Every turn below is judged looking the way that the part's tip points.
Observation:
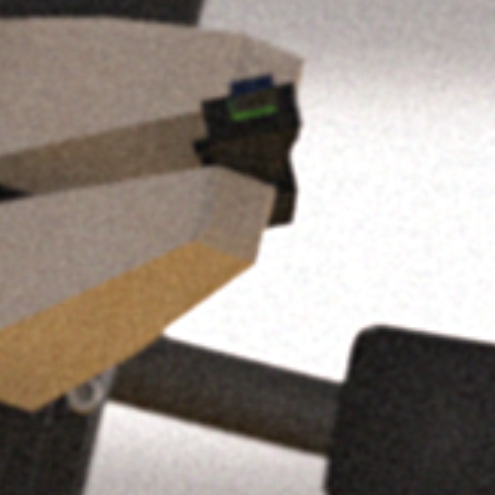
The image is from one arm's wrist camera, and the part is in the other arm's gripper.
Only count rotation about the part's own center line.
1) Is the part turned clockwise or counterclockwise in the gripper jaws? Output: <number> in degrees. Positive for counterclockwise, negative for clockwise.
-24.9
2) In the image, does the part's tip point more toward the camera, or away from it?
toward
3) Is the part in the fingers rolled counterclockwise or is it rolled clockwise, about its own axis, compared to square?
clockwise
